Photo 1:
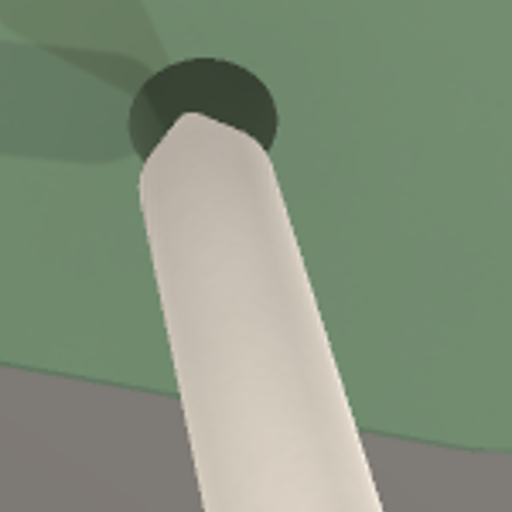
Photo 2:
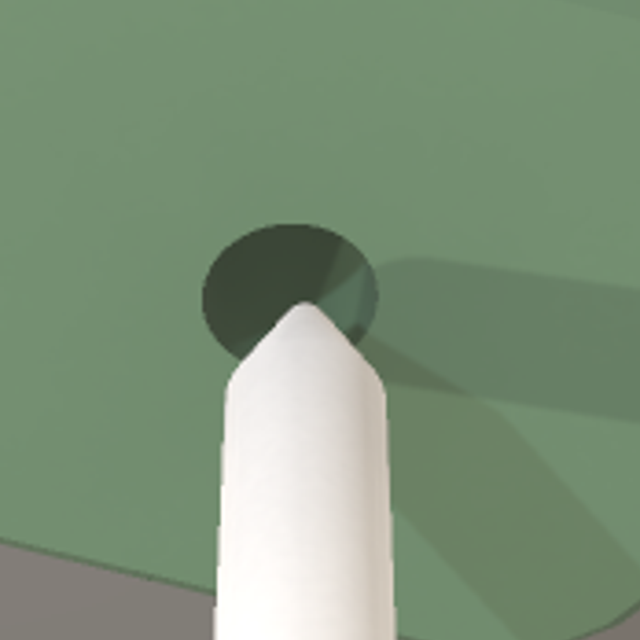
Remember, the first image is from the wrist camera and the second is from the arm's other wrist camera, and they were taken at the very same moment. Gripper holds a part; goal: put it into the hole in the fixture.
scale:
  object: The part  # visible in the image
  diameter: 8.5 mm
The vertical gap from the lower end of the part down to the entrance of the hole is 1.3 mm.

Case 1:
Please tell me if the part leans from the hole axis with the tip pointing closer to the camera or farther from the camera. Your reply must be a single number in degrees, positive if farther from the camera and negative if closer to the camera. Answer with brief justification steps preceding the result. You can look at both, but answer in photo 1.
If it were straight, the part would be seen about 33° from end-on
It's seen about 29° from end-on
Its back end leans 33 - 29 = 4° closer to the camera, so its tip points farther from the camera
Answer: 4
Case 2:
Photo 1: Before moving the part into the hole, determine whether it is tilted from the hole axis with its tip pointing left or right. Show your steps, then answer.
Tip at [191, 127]
30 mm back along its center line: [262, 396]
If it were straight, that would be at [223, 434]
The difference has a component of 42.7 px right
At about 18.73 px/mm, that's 42.7 / 18.73 = 2.3 mm
Its back end leans asin(2.3 / 30) = 4° that way, so its tip points left
Answer: left
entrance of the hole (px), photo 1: [202, 123]
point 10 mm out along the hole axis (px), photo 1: [212, 211]
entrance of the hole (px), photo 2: [289, 298]
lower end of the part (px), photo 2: [305, 319]
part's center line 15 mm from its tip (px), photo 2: [305, 491]
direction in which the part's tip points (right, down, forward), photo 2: [0.17, -0.53, 0.83]
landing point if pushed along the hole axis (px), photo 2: [303, 307]
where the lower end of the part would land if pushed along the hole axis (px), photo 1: [190, 116]
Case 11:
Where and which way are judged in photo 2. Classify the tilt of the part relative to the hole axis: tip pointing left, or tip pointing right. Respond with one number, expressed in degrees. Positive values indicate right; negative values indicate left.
5
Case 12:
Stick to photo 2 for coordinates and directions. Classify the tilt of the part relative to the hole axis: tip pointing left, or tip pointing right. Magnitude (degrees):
5° right
